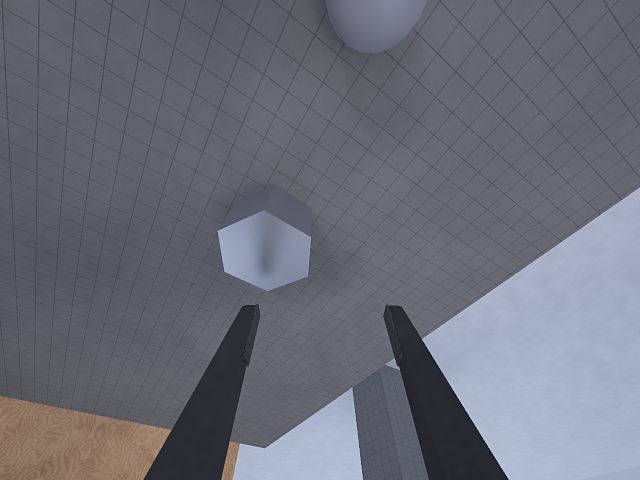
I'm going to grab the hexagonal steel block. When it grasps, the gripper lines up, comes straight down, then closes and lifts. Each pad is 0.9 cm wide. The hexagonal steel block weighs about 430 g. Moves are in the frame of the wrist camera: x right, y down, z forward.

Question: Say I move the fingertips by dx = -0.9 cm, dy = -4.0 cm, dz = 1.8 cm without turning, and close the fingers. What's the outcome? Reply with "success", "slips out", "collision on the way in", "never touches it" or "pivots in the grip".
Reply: collision on the way in
